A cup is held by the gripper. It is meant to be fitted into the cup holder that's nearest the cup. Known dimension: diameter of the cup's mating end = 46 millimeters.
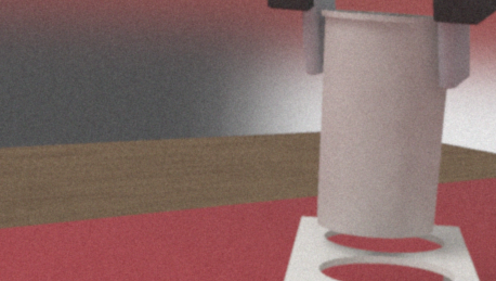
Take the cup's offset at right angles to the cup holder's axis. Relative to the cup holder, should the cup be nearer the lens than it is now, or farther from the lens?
Farther
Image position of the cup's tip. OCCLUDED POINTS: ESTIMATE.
(375, 225)
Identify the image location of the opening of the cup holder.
(384, 238)
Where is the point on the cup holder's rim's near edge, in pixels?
(383, 252)
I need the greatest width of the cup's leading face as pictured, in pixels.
116
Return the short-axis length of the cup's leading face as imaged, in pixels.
23
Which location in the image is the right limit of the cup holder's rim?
(444, 243)
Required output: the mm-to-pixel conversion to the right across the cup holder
2.5
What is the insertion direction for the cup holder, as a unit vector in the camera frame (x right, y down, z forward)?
[-0.07, 0.98, 0.19]
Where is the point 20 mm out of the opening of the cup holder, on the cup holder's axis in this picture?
(388, 190)
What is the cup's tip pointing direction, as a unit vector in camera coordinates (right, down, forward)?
[-0.07, 0.98, 0.19]
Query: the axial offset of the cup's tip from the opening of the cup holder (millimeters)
8
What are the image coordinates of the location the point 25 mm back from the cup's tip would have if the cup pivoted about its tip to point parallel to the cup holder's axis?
(379, 162)
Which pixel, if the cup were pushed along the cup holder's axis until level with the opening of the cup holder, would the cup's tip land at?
(373, 243)
